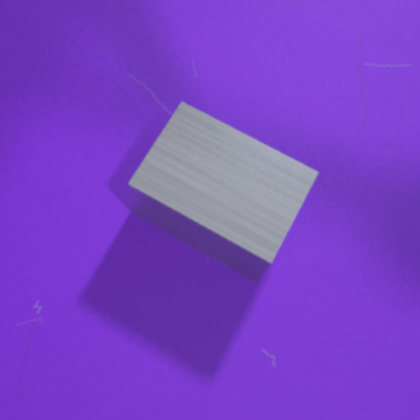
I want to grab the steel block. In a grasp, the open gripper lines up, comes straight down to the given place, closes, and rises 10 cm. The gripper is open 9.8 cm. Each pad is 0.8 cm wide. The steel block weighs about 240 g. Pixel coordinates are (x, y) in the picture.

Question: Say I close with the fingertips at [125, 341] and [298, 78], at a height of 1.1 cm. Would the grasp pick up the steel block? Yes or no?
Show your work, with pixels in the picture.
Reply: Way in: clear.
The fingers overlap it by 1.3 cm from their tips.
Width at the pads: 2.9 cm
Once gripped, the pads press on it head-on.
Weight: about 240 g
Center of mass: [219, 193], 0.1 cm horizontally from the middle of where it's gripped
The pads can hold that.
Answer: Yes
